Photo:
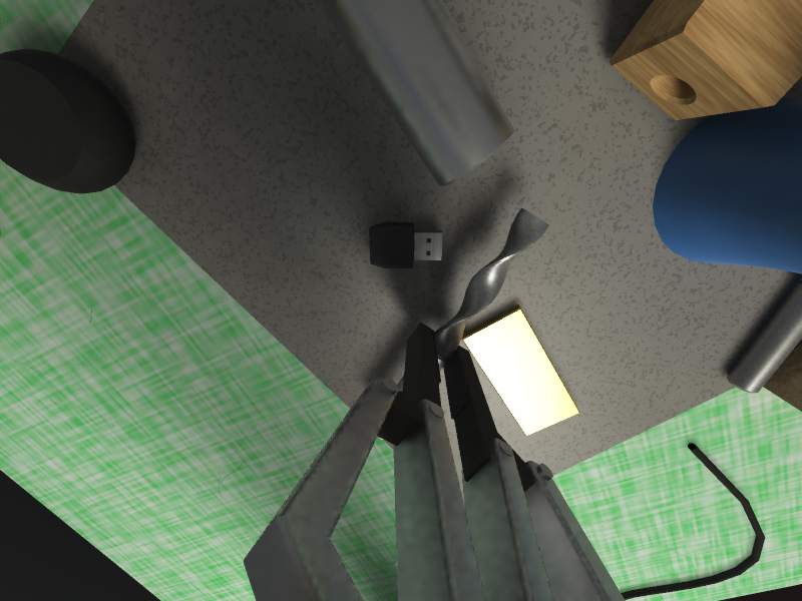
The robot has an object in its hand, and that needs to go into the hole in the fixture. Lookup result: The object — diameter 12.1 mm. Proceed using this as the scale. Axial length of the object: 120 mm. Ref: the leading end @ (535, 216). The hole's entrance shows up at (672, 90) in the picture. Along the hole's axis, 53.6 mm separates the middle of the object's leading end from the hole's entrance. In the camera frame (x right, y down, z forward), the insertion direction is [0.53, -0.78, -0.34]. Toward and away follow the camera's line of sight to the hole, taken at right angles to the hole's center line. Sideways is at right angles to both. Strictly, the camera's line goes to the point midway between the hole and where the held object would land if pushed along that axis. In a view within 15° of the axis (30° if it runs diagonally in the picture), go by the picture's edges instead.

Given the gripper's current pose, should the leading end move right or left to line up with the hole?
Right

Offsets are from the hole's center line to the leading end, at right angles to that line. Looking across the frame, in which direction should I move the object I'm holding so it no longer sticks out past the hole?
To the right.

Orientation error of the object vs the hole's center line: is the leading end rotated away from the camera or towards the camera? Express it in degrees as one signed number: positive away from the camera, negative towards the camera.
-1

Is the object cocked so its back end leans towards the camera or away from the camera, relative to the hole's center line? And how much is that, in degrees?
Away, 1°
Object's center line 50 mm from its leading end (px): (459, 321)
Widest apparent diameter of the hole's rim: 41 px
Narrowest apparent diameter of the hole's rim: 21 px
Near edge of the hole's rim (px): (680, 81)
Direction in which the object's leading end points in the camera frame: [0.50, -0.79, -0.35]
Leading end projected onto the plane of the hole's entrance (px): (649, 70)
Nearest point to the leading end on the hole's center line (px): (556, 231)
